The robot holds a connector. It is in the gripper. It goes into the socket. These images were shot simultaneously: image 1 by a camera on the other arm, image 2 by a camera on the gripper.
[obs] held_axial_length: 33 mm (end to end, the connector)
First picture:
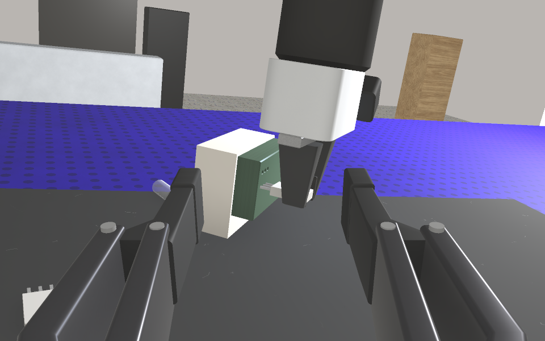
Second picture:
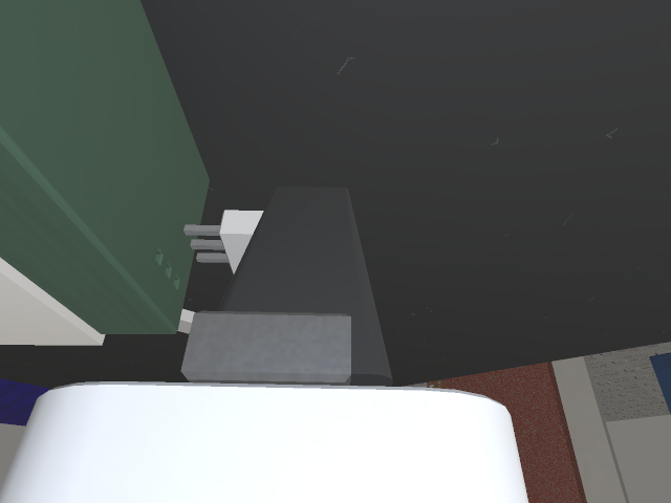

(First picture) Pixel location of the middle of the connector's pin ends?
(263, 185)
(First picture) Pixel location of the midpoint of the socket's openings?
(265, 170)
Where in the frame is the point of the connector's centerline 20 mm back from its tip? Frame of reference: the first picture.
(291, 192)
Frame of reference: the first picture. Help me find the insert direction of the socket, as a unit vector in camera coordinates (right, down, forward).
[-0.93, -0.22, 0.29]
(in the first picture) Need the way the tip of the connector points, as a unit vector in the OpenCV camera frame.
[-0.93, -0.21, 0.30]
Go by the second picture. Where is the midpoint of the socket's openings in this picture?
(168, 269)
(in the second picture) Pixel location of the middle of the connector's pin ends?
(191, 244)
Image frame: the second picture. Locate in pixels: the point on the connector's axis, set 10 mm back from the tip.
(237, 245)
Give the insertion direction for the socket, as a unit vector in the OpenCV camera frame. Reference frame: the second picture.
[-1.00, 0.00, 0.01]
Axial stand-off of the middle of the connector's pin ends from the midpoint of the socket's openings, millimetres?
2 mm
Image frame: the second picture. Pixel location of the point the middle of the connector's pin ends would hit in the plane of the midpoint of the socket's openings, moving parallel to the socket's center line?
(184, 244)
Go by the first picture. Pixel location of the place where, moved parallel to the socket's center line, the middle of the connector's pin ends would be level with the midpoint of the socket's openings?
(261, 184)
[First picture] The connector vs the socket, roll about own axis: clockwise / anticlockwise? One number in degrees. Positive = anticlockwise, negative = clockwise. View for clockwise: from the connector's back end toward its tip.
-4
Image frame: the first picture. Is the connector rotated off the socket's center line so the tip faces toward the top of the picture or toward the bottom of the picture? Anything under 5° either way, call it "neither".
neither
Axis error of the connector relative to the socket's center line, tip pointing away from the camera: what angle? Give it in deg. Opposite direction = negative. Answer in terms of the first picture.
1
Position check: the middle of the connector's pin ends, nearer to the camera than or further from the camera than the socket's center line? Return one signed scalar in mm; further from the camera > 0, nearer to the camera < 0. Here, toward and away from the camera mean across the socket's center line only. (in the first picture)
-2
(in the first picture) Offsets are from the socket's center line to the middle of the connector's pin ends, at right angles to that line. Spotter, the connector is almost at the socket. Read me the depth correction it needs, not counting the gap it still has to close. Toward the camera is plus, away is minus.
-2 mm
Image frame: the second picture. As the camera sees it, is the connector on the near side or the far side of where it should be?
the far side
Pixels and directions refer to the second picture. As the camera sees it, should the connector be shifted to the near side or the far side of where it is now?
the near side
